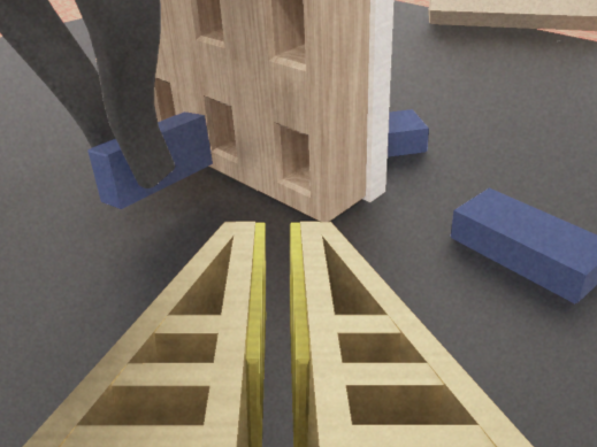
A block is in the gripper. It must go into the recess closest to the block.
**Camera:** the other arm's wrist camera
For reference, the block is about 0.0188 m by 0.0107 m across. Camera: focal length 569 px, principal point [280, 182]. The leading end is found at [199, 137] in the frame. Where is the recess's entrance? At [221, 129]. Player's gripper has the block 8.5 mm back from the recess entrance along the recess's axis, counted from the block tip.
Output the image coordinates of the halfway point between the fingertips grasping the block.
[139, 170]
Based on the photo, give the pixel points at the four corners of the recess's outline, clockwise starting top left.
[206, 99], [229, 108], [235, 159], [213, 149]
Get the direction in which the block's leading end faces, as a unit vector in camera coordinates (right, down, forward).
[0.63, -0.38, 0.68]
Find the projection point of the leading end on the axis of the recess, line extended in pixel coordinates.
[203, 138]
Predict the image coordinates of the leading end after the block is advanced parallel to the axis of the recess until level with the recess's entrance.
[217, 129]
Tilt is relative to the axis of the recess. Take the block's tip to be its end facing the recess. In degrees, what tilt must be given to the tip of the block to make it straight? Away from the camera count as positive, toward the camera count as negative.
-7°
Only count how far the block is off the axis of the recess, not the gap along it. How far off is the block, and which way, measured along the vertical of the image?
0.8 mm toward the top
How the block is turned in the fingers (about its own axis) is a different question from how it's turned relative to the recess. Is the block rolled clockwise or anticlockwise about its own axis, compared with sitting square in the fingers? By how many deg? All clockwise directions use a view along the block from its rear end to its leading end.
7 deg anticlockwise
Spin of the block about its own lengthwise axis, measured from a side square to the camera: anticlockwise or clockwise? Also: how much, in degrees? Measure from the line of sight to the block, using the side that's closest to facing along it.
24 deg clockwise
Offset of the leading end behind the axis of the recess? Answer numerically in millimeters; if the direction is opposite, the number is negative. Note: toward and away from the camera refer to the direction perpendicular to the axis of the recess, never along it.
1.9
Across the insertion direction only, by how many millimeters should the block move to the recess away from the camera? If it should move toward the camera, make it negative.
-1.9 mm
